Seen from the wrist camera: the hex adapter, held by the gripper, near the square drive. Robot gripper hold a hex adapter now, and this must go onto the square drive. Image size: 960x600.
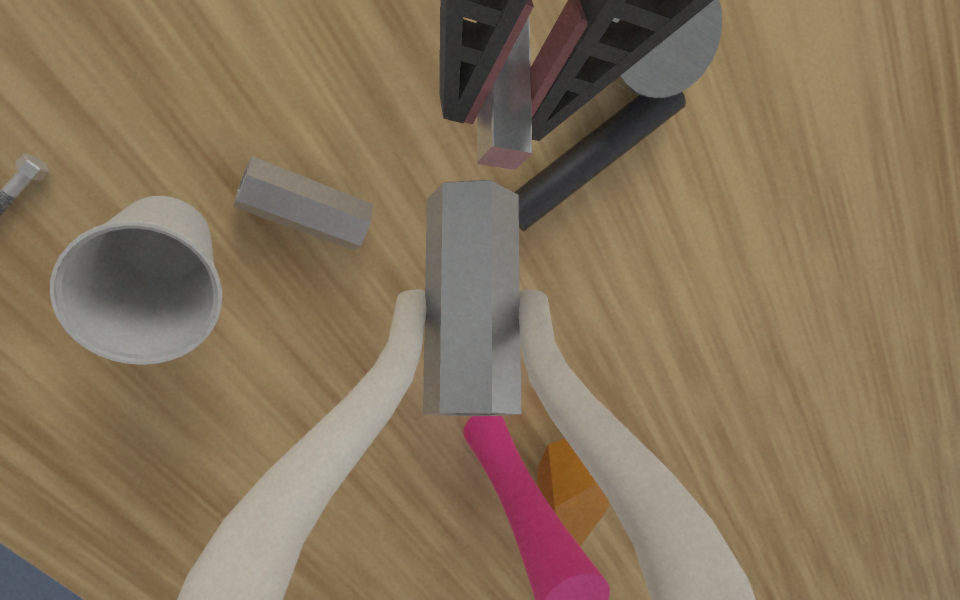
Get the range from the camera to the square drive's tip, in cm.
14.6 cm
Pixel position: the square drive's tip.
(504, 158)
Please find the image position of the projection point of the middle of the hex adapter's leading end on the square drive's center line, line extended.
(504, 192)
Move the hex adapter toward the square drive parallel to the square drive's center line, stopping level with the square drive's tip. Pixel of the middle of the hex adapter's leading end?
(472, 161)
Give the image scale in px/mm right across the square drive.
4.6
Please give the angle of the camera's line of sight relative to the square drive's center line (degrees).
66°
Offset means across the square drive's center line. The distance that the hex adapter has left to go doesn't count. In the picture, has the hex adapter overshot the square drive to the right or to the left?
It has overshot to the left.
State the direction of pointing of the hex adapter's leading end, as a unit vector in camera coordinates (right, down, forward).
[0.00, -0.98, 0.21]
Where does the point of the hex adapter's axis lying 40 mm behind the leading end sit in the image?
(471, 380)
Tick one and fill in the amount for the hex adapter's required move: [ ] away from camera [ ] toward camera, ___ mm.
Toward camera, 1.6 mm
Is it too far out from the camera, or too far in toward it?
Too far out from the camera, 1.6 mm.
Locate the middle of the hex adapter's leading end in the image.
(472, 195)
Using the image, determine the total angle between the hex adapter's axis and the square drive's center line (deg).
0°
